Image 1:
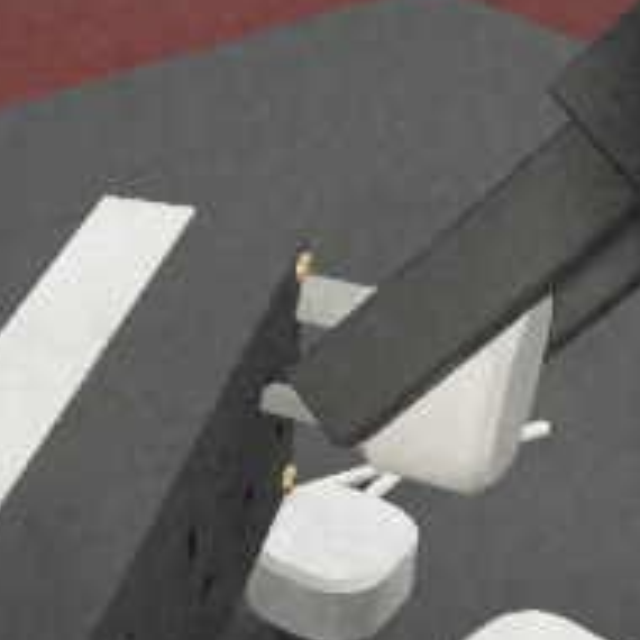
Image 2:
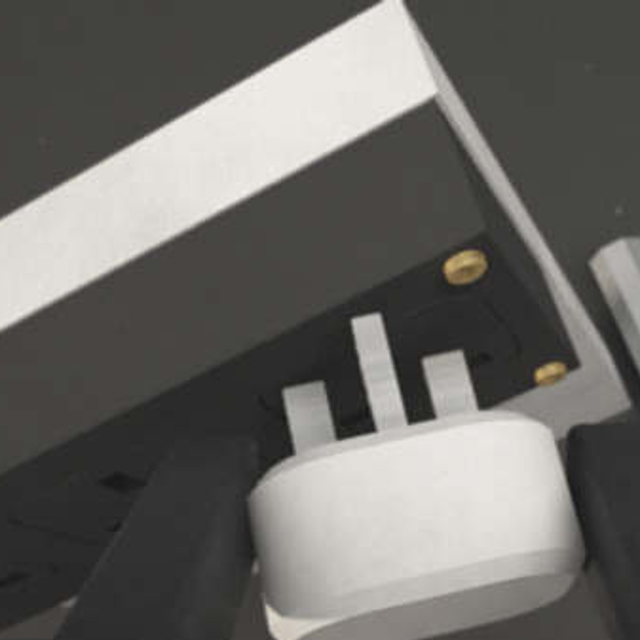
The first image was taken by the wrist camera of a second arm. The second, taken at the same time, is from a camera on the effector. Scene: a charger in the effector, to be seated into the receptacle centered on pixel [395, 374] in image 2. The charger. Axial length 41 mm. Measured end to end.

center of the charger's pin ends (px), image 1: (292, 335)
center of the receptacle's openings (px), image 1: (266, 426)
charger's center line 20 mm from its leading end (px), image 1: (400, 360)
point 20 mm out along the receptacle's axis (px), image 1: (372, 446)
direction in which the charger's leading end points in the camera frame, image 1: [-0.86, -0.23, 0.46]
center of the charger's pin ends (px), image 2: (369, 347)
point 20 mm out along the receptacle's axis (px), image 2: (432, 482)
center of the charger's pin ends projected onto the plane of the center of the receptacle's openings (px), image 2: (362, 328)
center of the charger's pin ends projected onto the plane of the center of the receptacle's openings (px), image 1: (274, 332)
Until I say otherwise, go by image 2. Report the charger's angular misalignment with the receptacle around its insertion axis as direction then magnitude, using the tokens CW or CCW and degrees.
CW 20
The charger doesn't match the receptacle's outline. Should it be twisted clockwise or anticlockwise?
anticlockwise
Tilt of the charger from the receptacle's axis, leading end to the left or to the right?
right
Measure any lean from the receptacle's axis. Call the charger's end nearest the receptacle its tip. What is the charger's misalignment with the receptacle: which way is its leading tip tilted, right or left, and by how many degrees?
Right, 5 degrees
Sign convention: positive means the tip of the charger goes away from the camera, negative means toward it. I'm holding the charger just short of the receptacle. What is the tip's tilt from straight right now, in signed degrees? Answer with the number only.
-2
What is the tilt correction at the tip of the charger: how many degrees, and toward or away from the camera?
2° away from the camera
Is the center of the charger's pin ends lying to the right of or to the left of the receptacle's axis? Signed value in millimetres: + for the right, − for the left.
-2.4
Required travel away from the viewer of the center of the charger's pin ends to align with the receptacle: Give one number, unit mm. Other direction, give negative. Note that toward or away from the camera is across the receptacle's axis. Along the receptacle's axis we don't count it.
+19.4
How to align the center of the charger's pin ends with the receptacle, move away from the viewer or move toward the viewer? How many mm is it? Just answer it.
19.4 mm away
